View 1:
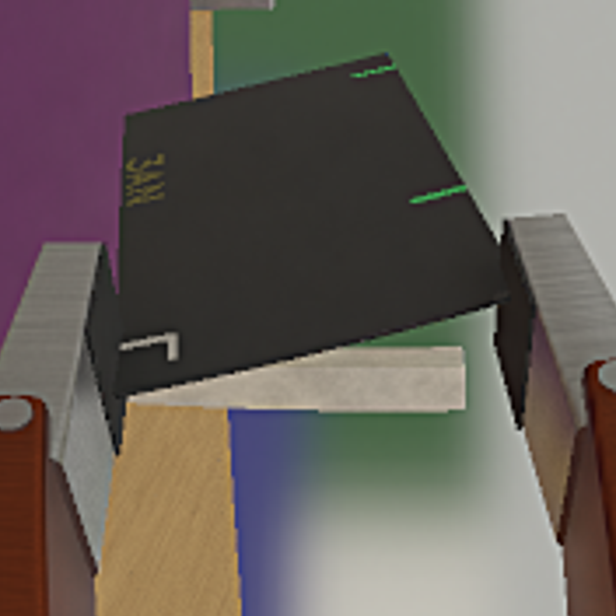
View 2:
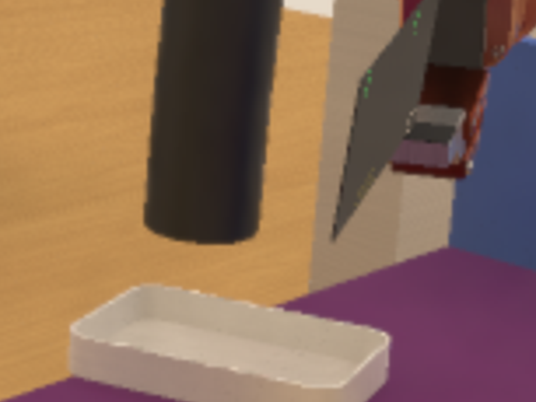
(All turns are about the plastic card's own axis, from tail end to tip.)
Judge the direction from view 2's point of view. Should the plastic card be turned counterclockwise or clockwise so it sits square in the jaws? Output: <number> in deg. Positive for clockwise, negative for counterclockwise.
-9
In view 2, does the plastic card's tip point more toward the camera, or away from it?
toward
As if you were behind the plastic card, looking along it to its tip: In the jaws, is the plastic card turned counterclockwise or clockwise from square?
counterclockwise
